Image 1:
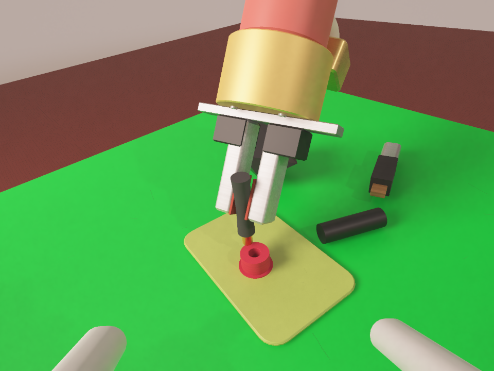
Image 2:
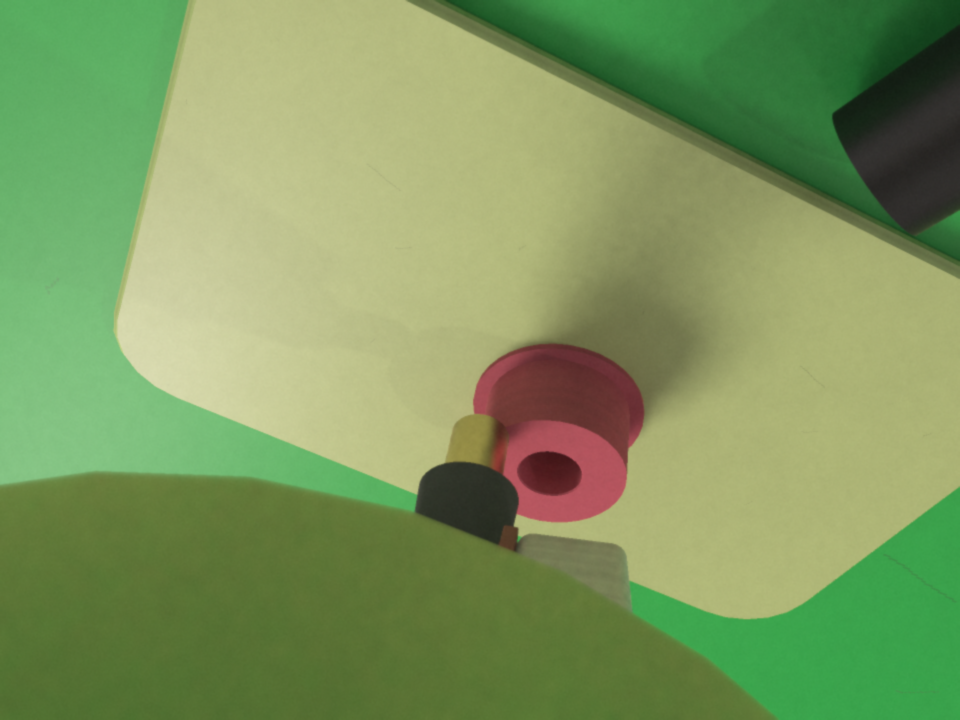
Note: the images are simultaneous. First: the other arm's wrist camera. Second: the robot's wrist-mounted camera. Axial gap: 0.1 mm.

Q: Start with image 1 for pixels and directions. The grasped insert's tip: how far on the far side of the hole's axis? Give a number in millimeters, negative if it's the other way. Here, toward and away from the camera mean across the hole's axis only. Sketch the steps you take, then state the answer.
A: Image 1: tip at [247, 242], hole at [254, 252]
Image 2: tip at [480, 433], hole at [550, 474]
Let g be the gap along the axis, d the offset away from image 1's camera, and s the offset to the right in image 1
s ≈ -4.0 mm
In image 1 it looks 7.8 mm out along the axis: 0.69 g + 0.73 d + 0.01 s = 7.8
In image 2 it looks -4.0 mm out along the axis: 0.75 g - 0.53 d - 0.39 s = -4.0
Solving: g = 0.1 mm, d = 10.6 mm
Answer: +10.6

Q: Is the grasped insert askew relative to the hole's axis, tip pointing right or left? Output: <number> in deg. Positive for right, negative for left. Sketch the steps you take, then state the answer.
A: Tip at [247, 242]
50 mm back along its center line: [241, 185]
If it were straight, that would be at [241, 185]
The difference has a component of 0.0 px left
At about 1.59 px/mm, that's 0.0 / 1.59 = 0.0 mm
Its tail end leans asin(0.0 / 50) = 0° that way
Answer: 0

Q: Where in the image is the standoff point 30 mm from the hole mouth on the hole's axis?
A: [251, 219]

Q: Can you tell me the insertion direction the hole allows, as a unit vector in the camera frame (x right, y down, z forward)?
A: [0.09, 0.81, 0.58]

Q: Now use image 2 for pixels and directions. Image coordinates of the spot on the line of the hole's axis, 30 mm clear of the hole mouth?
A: [525, 676]

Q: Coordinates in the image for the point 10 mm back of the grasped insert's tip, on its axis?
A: [469, 492]

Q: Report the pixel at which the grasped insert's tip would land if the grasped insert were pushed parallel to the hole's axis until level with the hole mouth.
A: [481, 432]

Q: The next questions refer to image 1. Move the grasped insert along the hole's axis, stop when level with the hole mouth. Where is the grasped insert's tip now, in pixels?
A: [247, 242]
